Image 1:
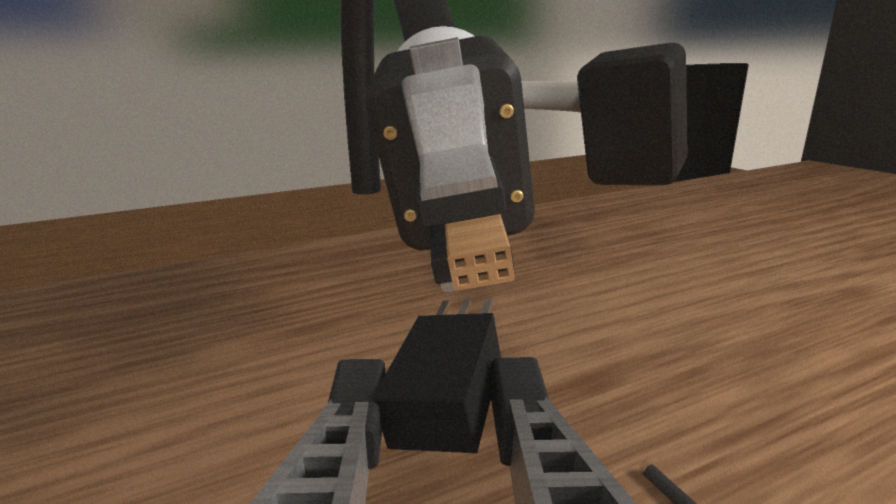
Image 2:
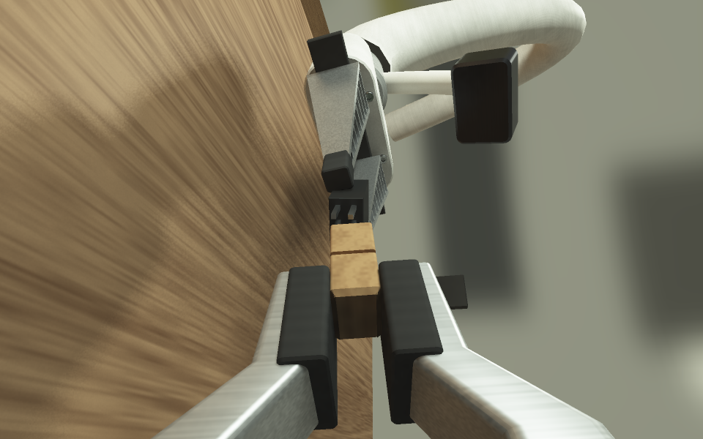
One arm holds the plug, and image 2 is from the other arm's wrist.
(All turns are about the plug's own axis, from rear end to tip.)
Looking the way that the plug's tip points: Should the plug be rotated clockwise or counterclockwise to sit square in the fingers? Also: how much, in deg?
clockwise, 12°
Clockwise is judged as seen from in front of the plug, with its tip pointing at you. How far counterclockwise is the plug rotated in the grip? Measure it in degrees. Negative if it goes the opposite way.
-12
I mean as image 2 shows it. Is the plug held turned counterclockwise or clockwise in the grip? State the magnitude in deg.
clockwise, 12°
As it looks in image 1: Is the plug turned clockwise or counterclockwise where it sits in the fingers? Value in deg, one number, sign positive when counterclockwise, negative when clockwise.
12
